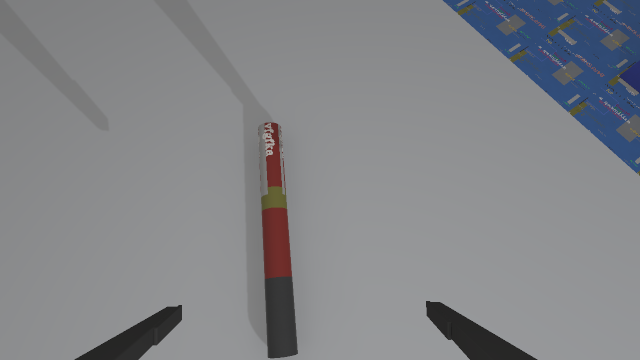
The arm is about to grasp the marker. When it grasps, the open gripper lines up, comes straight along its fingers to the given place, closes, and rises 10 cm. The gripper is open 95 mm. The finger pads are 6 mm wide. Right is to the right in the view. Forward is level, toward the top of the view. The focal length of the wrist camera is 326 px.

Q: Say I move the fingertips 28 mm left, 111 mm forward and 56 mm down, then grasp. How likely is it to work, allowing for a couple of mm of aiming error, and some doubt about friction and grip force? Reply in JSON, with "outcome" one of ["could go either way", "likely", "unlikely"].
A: {"outcome": "could go either way"}

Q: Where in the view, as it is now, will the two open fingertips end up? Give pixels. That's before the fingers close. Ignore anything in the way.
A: (197, 131) and (339, 131)

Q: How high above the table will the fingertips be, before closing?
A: 13 mm

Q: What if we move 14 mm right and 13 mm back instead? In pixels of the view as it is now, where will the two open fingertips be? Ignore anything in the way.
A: (214, 350) and (466, 345)

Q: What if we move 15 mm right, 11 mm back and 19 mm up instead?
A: (201, 350) and (493, 344)

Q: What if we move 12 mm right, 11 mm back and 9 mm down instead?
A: (215, 340) and (450, 336)

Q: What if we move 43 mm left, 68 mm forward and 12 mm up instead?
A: (94, 139) and (317, 138)

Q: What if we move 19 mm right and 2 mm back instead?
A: (230, 317) and (474, 313)

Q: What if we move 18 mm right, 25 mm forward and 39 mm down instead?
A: (252, 260) and (430, 257)

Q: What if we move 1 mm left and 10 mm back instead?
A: (175, 340) and (426, 335)

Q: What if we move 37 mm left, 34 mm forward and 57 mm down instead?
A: (163, 247) and (325, 245)
